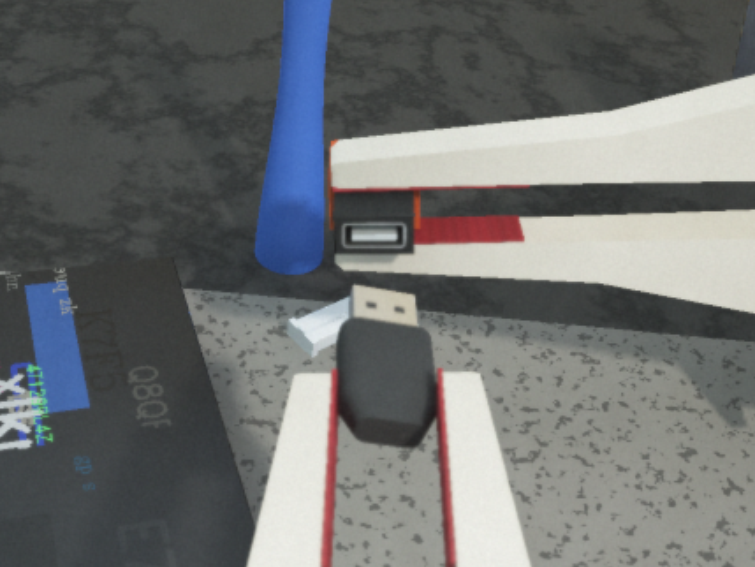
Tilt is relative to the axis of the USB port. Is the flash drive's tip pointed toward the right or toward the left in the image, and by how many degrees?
Toward the left, 2°

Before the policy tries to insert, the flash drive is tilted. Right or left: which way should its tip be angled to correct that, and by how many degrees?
Right, 2 degrees

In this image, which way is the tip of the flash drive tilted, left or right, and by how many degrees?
Left, 2 degrees

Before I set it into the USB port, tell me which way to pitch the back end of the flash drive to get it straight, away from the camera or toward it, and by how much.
Toward the camera by 2°

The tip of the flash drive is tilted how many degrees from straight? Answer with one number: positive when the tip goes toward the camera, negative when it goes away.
+2°

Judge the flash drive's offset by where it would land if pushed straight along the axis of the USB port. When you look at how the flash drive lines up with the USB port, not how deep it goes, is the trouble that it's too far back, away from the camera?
No

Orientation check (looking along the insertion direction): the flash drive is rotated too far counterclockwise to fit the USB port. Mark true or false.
False

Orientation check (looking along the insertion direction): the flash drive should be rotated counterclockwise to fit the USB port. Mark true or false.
True

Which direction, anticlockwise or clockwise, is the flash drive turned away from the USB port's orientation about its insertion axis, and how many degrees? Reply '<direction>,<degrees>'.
clockwise,14

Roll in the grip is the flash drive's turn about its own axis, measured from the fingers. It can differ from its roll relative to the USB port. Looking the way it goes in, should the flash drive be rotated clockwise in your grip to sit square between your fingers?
No

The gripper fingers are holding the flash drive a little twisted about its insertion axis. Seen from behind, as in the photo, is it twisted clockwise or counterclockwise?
Clockwise

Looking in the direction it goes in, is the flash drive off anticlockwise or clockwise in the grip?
clockwise

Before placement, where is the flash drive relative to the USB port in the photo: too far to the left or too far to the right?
It's too far to the right.

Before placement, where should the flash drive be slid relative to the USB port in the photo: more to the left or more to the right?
It should be slid more to the left.
